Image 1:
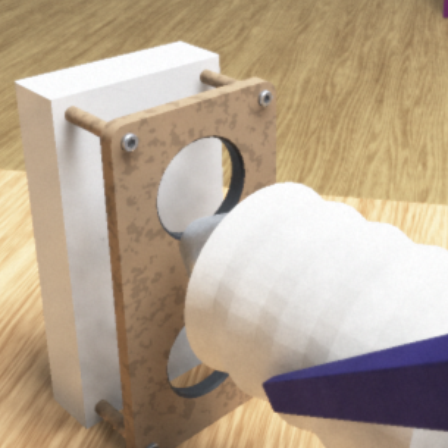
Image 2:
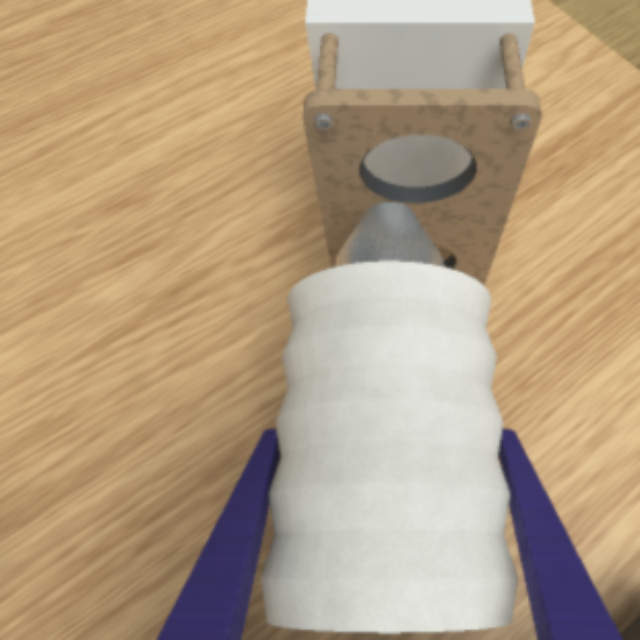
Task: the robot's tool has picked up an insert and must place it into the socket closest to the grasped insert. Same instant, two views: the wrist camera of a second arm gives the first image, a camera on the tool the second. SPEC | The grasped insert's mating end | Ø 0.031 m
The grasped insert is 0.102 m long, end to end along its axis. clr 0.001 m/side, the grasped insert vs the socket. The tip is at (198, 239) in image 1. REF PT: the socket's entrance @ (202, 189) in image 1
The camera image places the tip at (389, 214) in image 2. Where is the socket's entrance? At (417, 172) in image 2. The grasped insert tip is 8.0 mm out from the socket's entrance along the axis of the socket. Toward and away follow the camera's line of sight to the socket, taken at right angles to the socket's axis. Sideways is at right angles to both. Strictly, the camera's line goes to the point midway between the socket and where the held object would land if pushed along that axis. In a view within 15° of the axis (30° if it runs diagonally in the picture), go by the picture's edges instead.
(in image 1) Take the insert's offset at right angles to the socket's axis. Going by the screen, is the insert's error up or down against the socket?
The error is down on the screen.

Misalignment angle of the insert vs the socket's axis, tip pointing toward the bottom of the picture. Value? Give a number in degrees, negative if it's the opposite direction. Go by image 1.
0
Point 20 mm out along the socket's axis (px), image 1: (245, 210)
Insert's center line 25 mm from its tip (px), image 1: (253, 271)
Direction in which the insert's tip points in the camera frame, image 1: [-0.73, -0.27, 0.63]
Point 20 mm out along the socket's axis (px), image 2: (419, 231)
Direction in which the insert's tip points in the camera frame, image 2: [0.00, -0.86, 0.52]
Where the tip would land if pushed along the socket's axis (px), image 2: (389, 193)
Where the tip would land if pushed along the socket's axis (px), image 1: (182, 230)

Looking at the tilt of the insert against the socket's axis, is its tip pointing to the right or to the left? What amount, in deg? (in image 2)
0°
